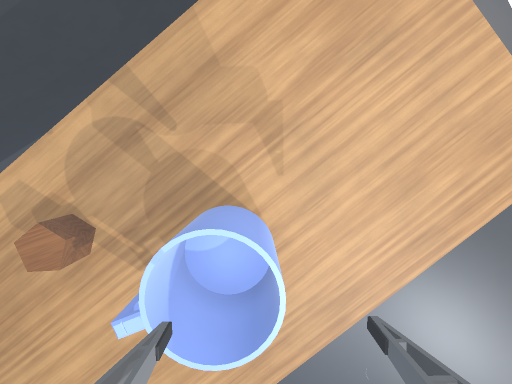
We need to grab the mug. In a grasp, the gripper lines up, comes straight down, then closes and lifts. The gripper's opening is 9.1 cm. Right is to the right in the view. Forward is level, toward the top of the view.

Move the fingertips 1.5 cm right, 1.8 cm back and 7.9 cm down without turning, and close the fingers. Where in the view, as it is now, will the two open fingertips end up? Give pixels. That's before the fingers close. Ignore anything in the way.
[223, 291] and [345, 288]

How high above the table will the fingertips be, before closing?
5.8 cm

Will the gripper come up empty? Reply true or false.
false

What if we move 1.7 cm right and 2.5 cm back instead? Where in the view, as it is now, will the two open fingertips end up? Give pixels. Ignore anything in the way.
[210, 377] and [402, 371]

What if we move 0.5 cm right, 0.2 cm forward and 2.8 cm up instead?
[162, 363] and [408, 356]
